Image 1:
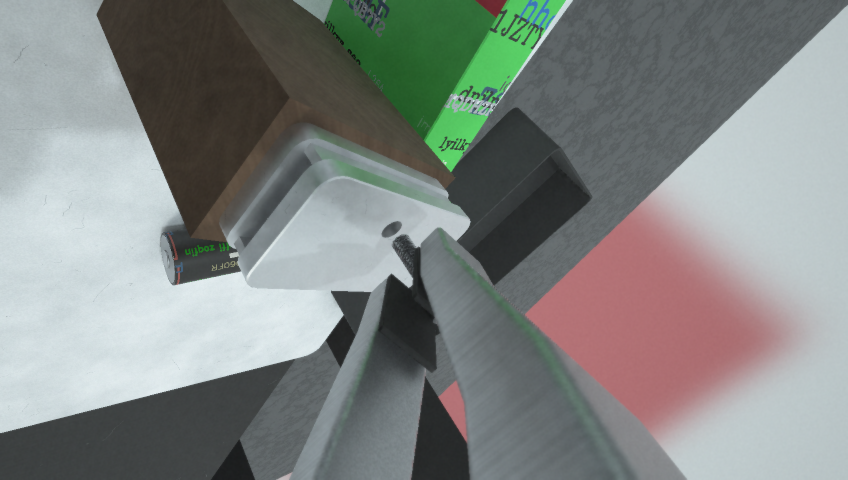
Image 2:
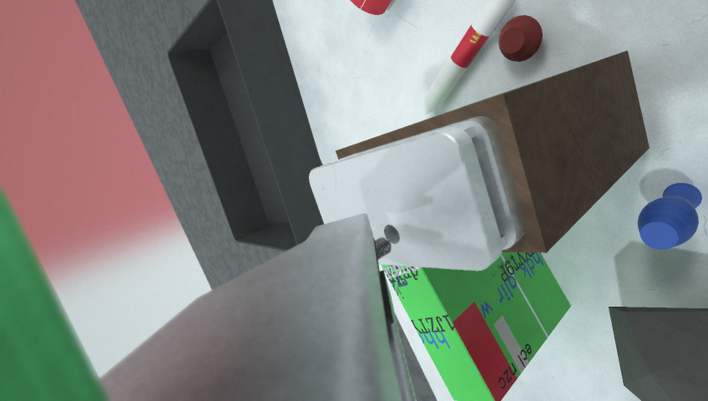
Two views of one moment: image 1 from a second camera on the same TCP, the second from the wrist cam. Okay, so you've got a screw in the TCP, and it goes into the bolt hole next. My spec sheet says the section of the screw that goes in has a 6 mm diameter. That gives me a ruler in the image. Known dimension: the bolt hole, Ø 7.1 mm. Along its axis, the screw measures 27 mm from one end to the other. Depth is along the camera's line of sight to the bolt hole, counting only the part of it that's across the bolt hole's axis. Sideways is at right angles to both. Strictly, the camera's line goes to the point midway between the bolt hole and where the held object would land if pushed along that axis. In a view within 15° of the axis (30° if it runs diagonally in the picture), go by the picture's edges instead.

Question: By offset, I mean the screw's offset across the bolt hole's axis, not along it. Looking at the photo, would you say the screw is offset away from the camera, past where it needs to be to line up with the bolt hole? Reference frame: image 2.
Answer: No
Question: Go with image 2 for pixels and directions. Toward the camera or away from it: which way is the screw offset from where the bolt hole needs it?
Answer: Toward
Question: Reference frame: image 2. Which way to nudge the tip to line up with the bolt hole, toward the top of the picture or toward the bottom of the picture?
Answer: Up
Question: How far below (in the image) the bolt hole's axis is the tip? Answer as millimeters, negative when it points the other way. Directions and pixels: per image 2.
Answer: 1.9
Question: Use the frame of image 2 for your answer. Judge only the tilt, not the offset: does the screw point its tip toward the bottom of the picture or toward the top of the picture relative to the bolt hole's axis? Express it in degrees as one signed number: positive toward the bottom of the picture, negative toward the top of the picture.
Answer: 1
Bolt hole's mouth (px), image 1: (391, 229)
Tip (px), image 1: (399, 240)
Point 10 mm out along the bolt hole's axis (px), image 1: (408, 253)
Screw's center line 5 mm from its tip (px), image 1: (408, 253)
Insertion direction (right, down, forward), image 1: [-0.53, -0.72, 0.45]
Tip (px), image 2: (385, 244)
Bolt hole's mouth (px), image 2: (391, 234)
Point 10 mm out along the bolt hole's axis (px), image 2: (371, 246)
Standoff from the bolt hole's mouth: 6.0 mm
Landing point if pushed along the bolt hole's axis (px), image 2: (397, 237)
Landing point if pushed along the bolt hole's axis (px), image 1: (389, 225)
